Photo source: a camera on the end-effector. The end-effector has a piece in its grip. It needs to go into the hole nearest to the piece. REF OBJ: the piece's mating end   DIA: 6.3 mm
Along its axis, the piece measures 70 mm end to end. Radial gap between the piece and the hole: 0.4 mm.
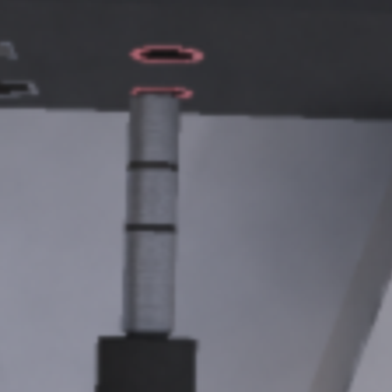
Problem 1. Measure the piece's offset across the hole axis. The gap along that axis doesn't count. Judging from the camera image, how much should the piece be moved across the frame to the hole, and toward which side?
1 mm toward the right
